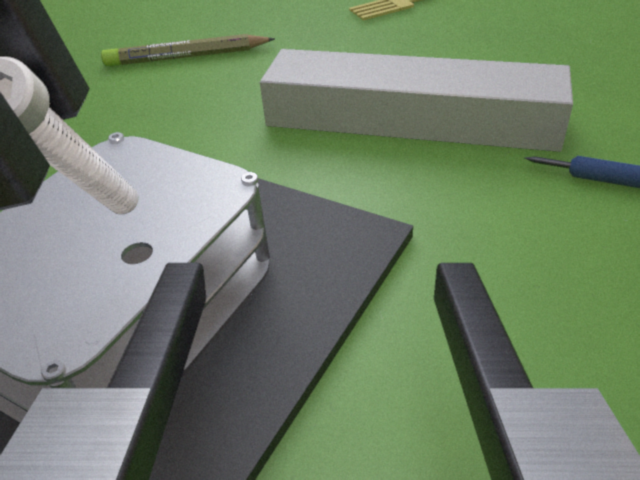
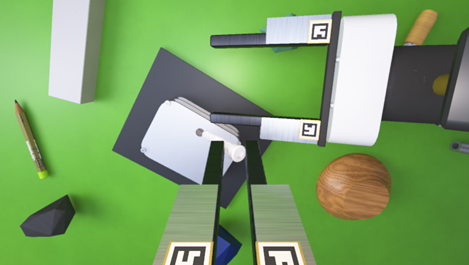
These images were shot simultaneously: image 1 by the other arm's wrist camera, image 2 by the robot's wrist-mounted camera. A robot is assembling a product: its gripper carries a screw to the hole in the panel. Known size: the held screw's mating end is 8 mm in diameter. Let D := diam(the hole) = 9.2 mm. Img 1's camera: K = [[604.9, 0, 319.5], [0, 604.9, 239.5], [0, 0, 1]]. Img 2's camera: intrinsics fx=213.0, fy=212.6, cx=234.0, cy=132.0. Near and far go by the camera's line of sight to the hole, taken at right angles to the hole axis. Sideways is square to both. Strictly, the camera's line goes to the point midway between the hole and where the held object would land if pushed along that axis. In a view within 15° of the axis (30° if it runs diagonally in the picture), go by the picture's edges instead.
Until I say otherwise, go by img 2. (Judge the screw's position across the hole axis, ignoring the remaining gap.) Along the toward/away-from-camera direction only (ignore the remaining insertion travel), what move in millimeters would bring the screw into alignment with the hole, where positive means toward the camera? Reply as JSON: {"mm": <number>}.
{"mm": -10.0}
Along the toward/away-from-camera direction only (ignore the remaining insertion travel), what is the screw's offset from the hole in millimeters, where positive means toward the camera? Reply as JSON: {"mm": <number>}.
{"mm": 10.0}
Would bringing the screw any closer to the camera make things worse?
Yes
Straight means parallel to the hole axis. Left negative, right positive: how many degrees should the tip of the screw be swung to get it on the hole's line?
29°
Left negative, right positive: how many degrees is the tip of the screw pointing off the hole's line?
-29°
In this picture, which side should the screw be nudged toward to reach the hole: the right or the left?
It should be nudged toward the left.
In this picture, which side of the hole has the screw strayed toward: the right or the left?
It has strayed toward the right.
